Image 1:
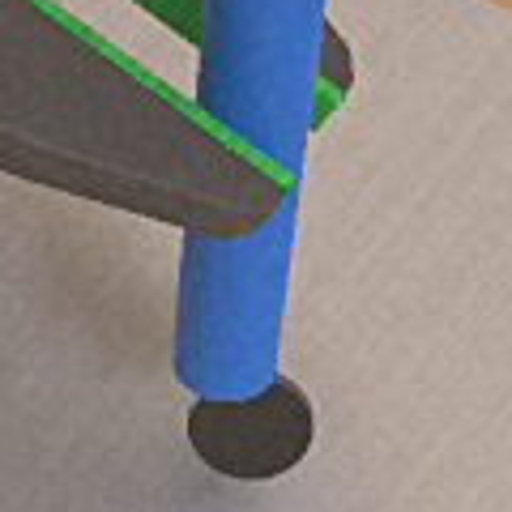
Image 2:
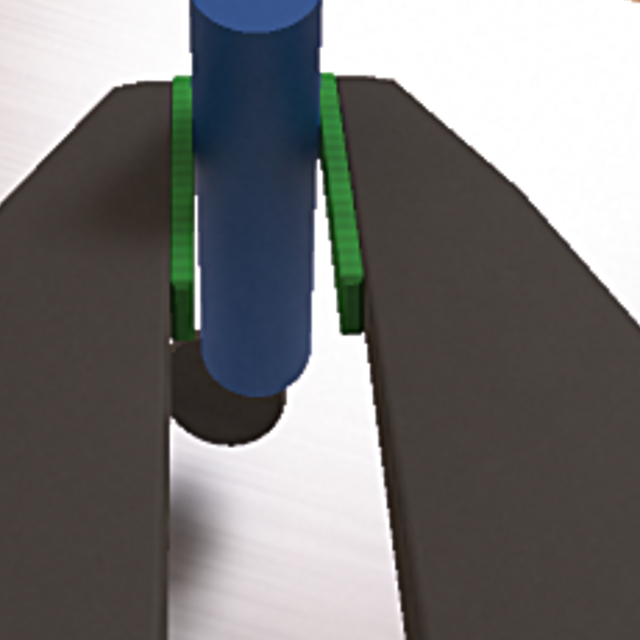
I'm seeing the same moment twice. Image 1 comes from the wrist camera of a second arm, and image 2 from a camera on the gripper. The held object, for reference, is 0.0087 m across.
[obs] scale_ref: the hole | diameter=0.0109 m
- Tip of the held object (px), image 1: (223,362)
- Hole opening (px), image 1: (250,422)
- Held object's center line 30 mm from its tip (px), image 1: (254,93)
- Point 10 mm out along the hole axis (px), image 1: (252,366)
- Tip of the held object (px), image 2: (256,345)
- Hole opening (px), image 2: (222,384)
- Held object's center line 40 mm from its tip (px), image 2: (255,20)
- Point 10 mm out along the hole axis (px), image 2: (249,318)
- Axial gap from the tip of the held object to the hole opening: 10 mm
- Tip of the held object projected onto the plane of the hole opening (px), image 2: (229,411)
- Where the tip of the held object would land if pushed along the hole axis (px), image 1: (222,417)
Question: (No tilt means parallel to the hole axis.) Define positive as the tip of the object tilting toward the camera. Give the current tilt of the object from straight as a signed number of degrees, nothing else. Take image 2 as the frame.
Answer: -6
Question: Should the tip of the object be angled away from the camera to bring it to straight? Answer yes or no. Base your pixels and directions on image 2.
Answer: no
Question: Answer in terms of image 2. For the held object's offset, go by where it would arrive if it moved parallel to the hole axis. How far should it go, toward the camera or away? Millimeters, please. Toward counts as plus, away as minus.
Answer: -2 mm
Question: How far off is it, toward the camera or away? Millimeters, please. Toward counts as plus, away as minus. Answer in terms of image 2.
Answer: +2 mm
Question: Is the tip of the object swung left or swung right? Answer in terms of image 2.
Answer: It's swung right.
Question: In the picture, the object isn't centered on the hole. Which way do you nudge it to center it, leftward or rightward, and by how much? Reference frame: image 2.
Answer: Leftward, 1 mm
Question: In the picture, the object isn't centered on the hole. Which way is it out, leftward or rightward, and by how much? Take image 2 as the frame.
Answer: Rightward, 1 mm
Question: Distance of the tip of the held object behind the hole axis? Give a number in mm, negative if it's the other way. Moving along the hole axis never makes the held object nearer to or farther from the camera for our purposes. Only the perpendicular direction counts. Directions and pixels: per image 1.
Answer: 0
